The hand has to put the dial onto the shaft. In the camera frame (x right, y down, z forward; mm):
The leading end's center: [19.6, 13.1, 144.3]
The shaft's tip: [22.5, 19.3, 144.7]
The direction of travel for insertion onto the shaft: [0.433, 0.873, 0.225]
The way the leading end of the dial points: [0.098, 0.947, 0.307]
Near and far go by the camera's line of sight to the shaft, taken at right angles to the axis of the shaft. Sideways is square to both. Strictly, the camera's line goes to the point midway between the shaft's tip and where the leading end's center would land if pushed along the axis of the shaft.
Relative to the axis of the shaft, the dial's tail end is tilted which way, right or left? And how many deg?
20 deg right
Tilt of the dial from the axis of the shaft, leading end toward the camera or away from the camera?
away
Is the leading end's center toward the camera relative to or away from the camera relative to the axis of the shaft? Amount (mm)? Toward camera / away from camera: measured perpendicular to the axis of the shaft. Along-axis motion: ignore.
1.2 mm away
